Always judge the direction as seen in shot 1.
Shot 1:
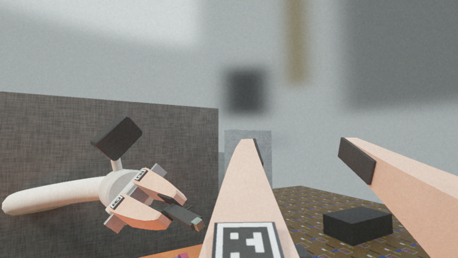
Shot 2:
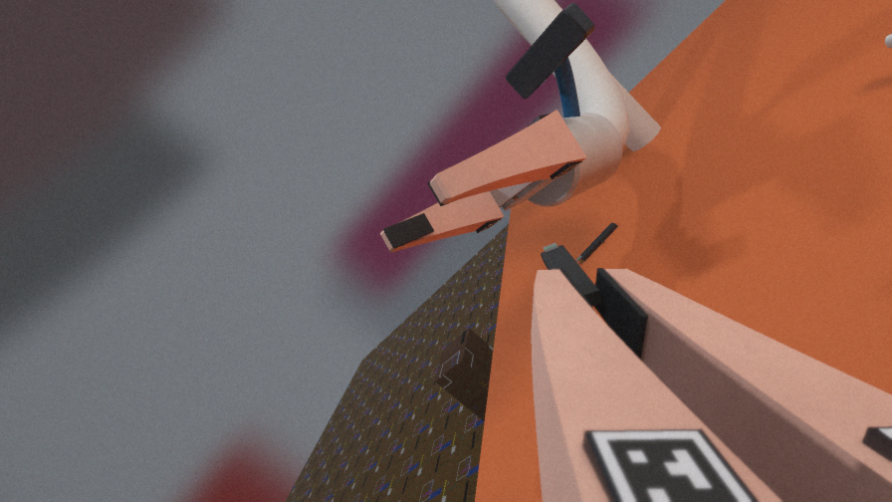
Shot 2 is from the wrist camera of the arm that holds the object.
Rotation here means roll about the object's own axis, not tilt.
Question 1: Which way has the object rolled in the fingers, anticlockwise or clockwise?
Clockwise
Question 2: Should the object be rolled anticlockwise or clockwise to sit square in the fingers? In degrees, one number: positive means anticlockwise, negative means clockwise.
22.1
